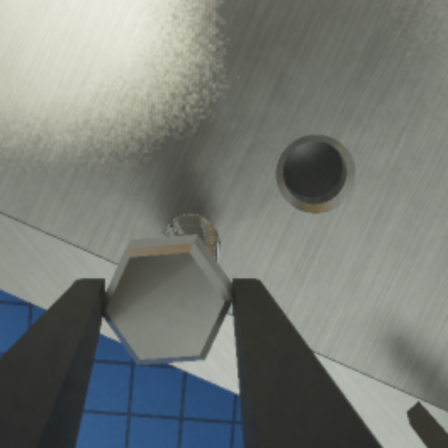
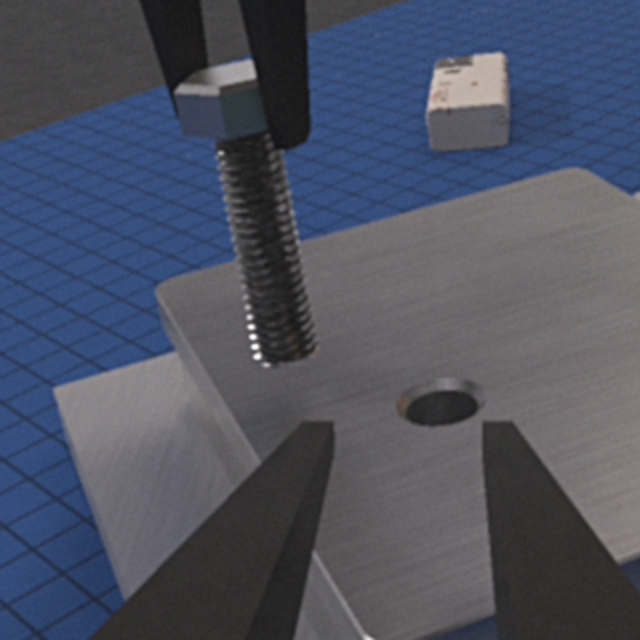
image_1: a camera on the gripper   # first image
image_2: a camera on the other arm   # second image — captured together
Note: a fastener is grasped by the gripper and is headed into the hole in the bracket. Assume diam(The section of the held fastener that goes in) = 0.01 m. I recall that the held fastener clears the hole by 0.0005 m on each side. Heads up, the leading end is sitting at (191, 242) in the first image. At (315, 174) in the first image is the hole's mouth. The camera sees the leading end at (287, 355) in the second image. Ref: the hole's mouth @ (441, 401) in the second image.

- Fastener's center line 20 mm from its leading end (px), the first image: (180, 267)
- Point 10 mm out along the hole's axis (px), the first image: (321, 184)
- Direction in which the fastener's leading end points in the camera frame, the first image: [0.07, -0.07, 0.99]
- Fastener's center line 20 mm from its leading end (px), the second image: (264, 233)
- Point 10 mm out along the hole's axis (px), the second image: (433, 343)
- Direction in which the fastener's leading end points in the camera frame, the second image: [0.14, 0.94, 0.32]
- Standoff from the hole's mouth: 6.8 mm
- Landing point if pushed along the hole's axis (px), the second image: (294, 393)
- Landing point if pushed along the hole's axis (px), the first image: (191, 233)

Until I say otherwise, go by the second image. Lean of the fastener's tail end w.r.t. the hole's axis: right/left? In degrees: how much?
1 deg left

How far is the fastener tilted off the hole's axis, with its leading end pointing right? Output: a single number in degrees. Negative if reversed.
+1

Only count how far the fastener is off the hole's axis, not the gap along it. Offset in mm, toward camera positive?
-9.4 mm

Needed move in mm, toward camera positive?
9.4 mm

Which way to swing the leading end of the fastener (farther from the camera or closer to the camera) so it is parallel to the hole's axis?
Farther

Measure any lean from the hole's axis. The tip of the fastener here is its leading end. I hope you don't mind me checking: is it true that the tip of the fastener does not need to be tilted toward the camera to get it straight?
Yes

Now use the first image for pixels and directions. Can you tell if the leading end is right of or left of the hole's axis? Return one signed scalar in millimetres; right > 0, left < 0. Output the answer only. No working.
-21.4
